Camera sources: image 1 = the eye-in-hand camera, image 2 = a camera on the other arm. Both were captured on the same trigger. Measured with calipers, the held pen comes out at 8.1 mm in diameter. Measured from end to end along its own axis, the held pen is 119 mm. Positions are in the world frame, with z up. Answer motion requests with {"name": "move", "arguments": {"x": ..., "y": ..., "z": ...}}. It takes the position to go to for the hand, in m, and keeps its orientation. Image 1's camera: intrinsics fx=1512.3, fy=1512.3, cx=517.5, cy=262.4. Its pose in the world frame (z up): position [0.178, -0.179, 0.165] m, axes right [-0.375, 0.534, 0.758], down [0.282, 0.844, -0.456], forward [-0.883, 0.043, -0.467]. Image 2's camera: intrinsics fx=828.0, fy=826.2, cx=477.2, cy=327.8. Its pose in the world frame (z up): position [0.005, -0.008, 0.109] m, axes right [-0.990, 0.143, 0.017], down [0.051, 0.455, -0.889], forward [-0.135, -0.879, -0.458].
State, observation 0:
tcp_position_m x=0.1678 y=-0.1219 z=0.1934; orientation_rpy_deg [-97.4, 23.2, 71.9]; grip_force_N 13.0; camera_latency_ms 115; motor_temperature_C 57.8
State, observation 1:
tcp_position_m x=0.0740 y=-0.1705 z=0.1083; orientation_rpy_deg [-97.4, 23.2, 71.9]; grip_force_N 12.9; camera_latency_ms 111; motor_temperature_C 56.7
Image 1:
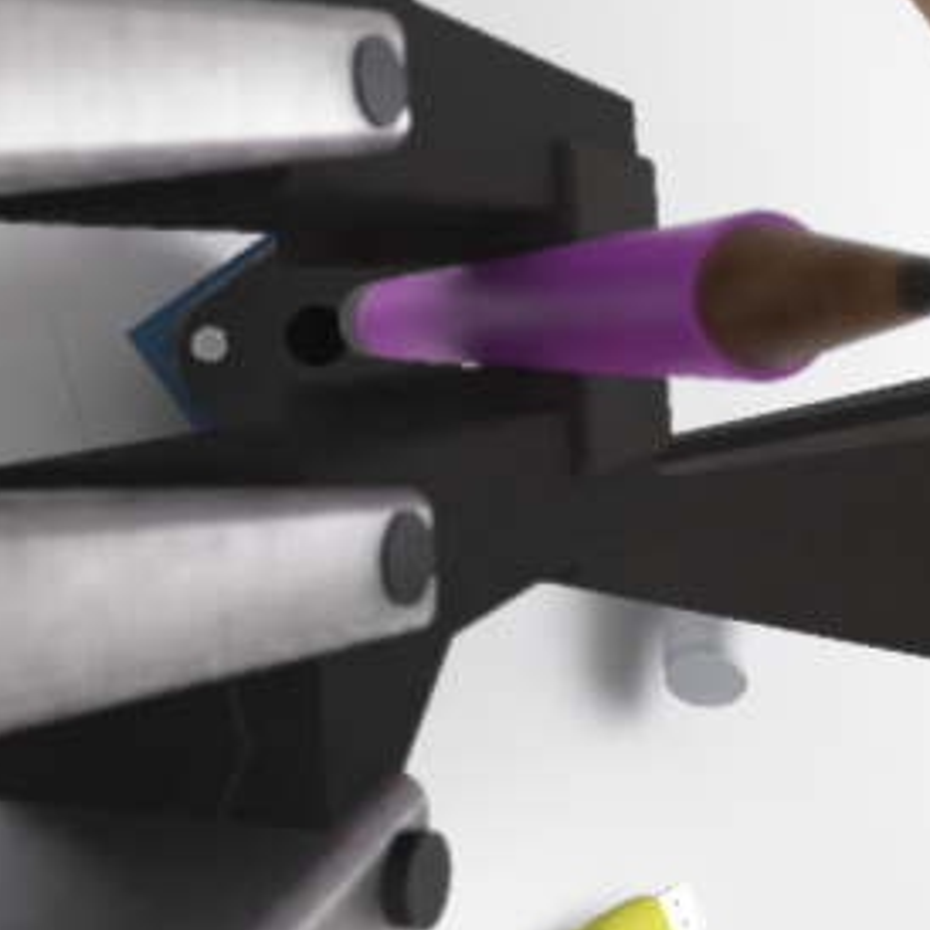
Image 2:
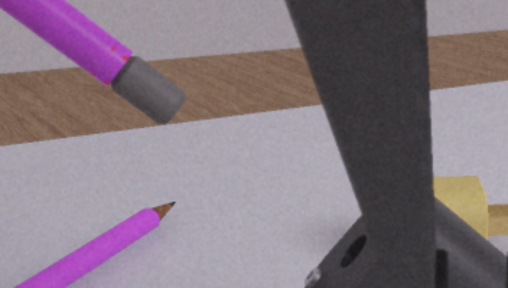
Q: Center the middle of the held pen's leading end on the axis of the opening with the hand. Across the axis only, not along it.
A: {"name": "move", "arguments": {"x": 0.0745, "y": -0.1690, "z": 0.1076}}
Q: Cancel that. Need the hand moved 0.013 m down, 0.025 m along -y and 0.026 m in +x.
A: {"name": "move", "arguments": {"x": 0.1000, "y": -0.1955, "z": 0.0953}}
